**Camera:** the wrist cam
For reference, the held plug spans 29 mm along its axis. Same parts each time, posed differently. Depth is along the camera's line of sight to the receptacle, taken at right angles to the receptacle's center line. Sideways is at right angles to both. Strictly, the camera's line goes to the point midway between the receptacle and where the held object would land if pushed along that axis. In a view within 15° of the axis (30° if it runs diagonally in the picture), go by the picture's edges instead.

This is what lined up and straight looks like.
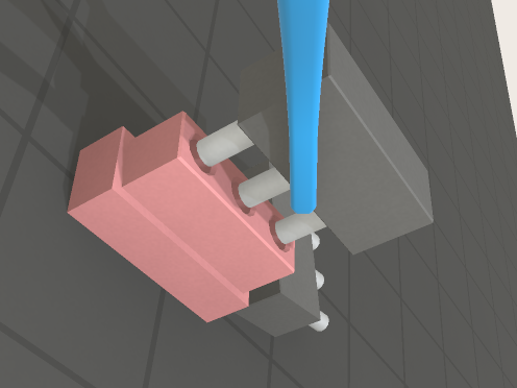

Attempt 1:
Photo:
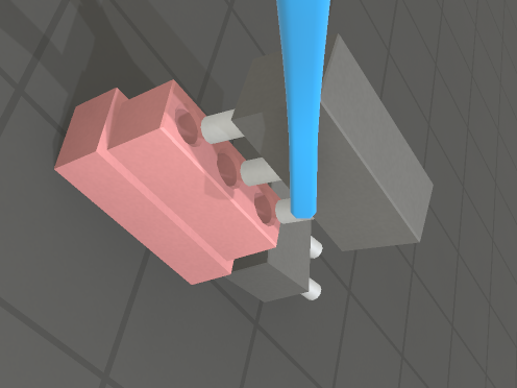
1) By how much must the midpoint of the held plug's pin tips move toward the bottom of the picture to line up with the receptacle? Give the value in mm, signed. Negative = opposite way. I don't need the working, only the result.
-2

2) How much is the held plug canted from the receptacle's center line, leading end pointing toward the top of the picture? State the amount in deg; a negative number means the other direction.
+6

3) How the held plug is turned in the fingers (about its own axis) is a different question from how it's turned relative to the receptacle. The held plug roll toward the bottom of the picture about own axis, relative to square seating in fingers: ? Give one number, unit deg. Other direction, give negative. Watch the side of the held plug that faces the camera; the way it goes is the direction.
0

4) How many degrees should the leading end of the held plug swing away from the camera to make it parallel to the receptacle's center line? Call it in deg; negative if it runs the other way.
-6
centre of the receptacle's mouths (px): (229, 168)
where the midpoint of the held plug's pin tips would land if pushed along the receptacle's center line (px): (237, 177)

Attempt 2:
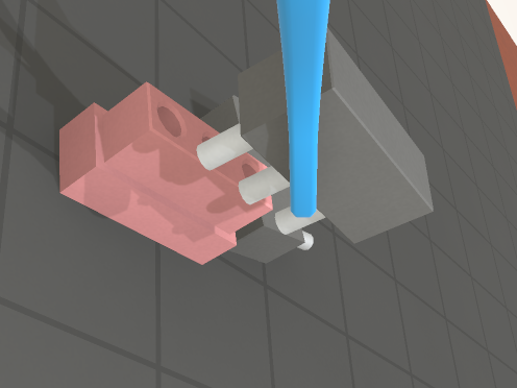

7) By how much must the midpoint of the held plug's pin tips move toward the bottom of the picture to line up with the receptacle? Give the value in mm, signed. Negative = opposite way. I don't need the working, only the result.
-10

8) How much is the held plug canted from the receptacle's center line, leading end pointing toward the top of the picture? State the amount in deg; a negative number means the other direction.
+5

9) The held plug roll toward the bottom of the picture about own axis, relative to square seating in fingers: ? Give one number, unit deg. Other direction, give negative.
+8

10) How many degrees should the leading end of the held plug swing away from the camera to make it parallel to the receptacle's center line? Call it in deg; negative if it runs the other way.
+2
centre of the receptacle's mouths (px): (215, 149)
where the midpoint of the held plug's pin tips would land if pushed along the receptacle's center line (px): (214, 211)

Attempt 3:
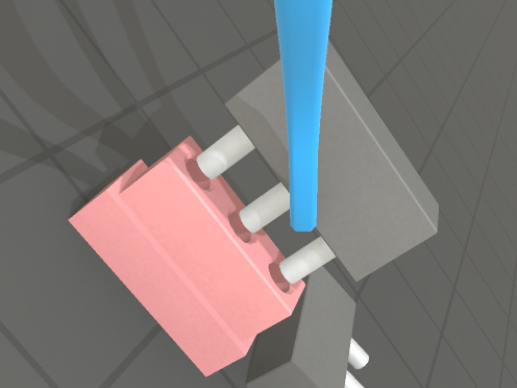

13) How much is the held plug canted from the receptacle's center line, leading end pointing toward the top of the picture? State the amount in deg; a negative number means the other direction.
-1

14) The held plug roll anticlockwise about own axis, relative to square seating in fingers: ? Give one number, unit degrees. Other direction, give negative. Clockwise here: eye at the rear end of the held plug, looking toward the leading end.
-27

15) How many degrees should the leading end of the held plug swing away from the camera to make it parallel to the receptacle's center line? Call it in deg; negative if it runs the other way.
+6
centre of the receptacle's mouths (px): (242, 225)
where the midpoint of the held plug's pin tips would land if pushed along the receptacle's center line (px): (242, 225)

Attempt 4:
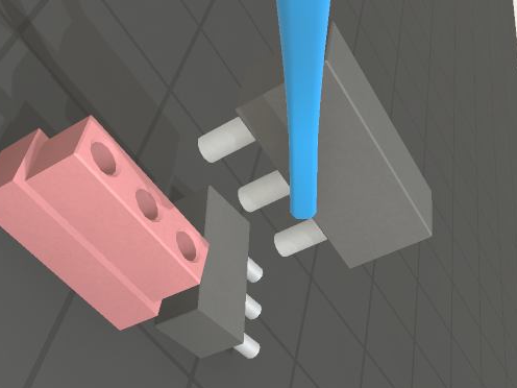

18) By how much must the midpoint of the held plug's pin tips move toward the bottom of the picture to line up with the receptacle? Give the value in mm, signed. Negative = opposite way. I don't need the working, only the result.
-7

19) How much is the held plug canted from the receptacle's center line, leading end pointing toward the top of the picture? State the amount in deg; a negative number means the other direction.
-1

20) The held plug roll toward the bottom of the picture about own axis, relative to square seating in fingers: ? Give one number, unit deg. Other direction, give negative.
-11

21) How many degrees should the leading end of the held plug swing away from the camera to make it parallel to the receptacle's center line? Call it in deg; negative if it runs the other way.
+1
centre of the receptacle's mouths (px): (149, 203)
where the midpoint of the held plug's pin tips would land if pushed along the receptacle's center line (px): (170, 234)

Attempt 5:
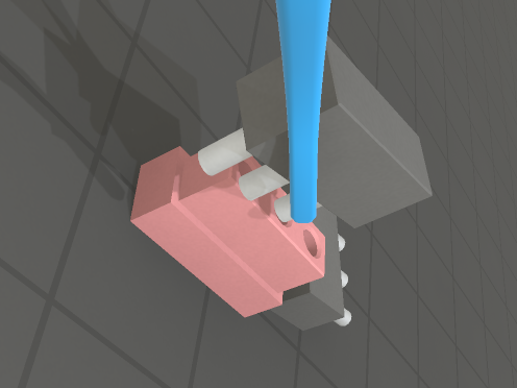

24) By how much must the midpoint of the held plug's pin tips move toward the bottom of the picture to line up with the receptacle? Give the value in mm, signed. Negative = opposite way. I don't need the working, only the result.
+7

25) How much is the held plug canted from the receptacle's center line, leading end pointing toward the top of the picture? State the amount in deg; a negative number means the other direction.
-2

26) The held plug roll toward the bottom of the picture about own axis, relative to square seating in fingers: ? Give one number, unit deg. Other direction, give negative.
+17

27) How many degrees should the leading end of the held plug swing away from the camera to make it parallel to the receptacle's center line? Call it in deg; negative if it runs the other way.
+2
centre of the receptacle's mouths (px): (282, 209)
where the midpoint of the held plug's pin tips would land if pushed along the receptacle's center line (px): (229, 196)

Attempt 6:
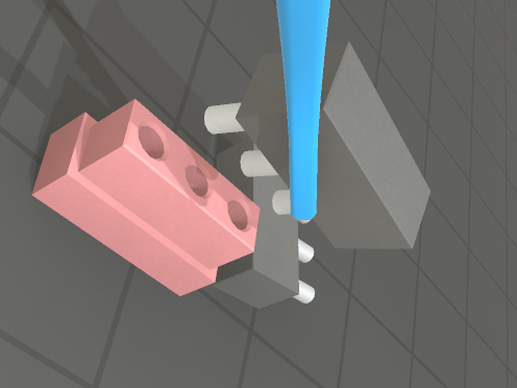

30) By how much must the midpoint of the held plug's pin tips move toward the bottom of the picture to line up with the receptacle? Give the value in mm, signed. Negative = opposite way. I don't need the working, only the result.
-2

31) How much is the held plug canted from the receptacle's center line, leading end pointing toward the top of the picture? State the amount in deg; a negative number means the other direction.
+17

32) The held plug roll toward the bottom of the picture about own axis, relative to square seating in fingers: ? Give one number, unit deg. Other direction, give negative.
+2
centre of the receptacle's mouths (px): (199, 179)
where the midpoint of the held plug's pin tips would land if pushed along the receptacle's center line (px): (207, 184)

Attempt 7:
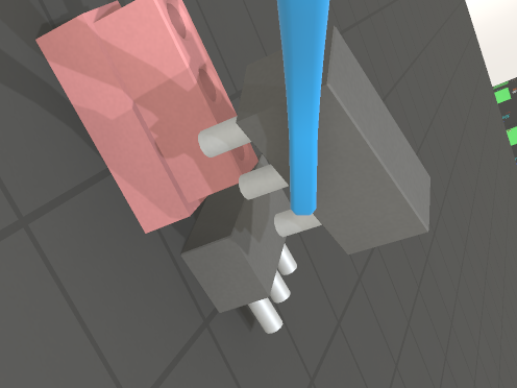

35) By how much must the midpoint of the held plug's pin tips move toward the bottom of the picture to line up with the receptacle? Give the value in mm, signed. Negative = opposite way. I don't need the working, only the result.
-19

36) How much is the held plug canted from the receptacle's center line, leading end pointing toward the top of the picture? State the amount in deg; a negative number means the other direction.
+1

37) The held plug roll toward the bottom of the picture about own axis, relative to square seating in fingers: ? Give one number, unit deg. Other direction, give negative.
0

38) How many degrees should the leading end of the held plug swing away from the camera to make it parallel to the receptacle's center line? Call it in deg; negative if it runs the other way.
-8
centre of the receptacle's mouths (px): (210, 83)
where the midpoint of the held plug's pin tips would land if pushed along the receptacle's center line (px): (240, 189)
